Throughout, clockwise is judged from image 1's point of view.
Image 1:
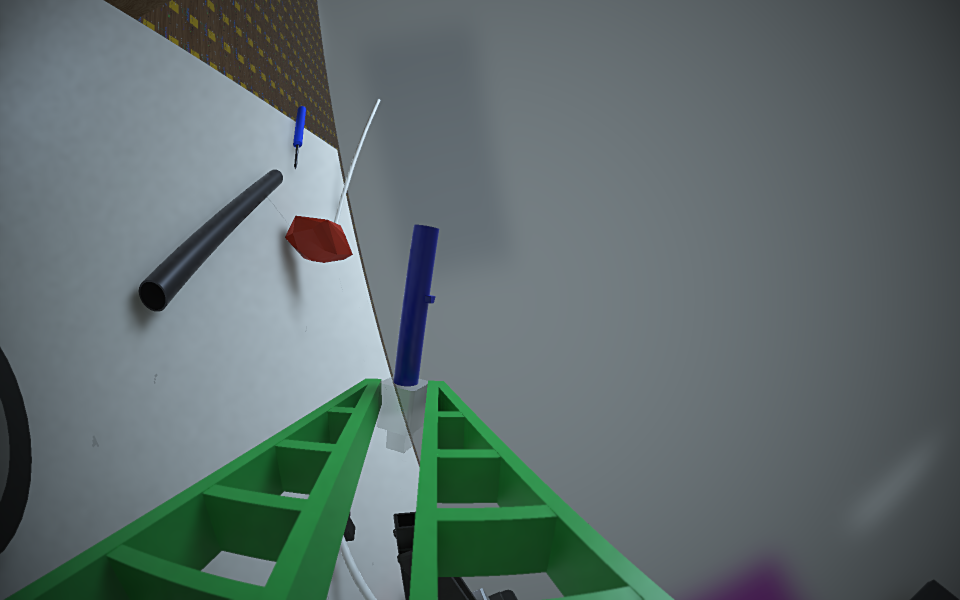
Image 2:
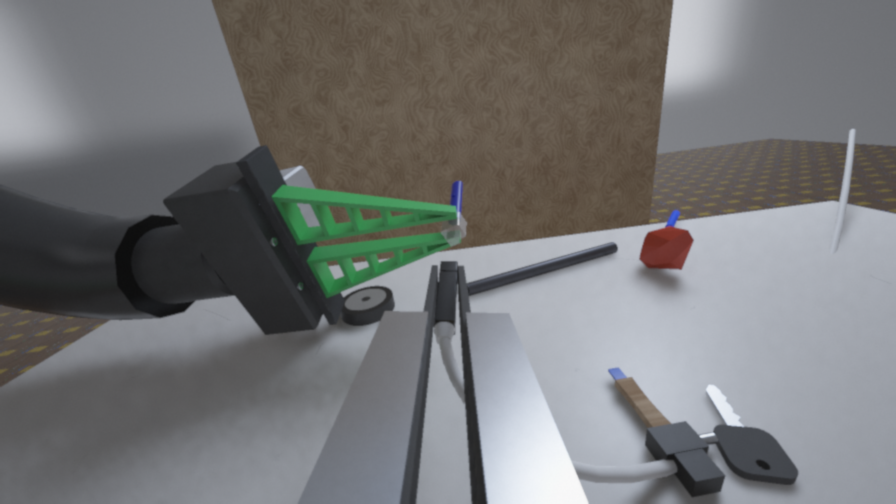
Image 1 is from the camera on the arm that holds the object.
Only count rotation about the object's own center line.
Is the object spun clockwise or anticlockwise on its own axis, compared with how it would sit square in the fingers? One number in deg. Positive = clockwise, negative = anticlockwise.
21
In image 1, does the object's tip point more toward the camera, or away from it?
away
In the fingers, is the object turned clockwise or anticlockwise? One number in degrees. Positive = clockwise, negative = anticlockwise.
21
